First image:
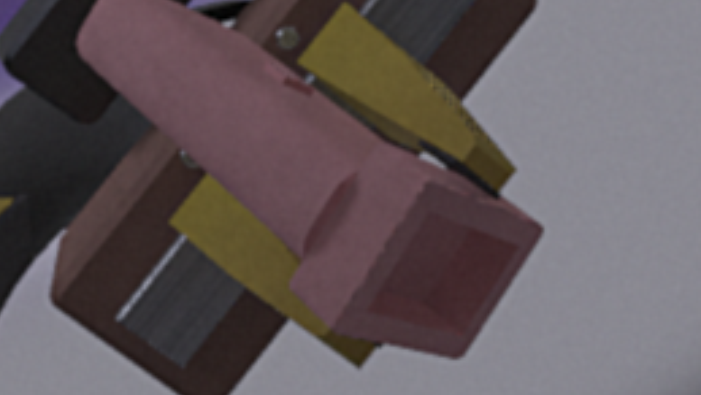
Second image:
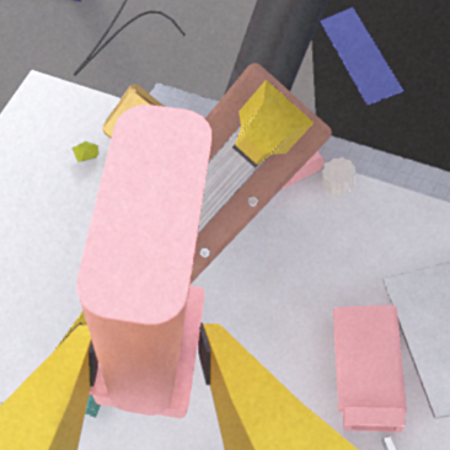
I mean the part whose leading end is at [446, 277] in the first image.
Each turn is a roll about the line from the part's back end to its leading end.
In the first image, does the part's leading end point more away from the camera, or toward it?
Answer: toward

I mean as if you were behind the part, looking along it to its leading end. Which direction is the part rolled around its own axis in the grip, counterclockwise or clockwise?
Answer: clockwise

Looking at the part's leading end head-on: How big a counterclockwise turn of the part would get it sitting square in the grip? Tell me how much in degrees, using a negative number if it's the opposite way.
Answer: -10

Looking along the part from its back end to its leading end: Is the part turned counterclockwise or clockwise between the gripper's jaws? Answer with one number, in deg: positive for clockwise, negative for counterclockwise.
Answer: 10

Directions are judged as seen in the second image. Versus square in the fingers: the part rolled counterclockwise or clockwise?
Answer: clockwise
